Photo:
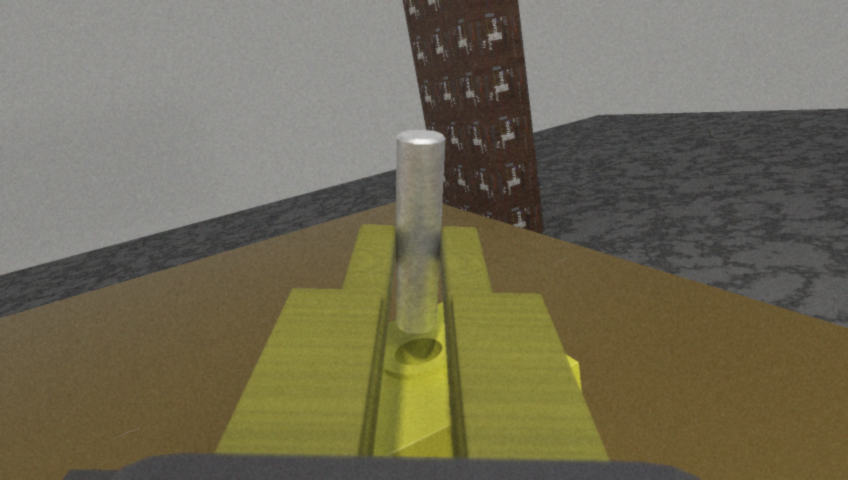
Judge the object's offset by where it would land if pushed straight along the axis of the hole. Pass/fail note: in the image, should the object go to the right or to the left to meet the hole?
To the left

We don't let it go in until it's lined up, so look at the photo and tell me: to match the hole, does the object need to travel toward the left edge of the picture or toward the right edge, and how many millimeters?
Toward the left edge, 1.5 mm

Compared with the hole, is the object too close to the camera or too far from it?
Too far

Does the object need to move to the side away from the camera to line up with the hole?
No

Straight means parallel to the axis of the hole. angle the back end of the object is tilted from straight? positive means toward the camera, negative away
+8.4°

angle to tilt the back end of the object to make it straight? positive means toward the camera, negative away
-8.4°

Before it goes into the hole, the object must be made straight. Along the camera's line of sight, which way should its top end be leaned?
Away from the camera

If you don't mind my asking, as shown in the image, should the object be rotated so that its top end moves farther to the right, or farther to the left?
Its top end should move 11.1° farther to the left.
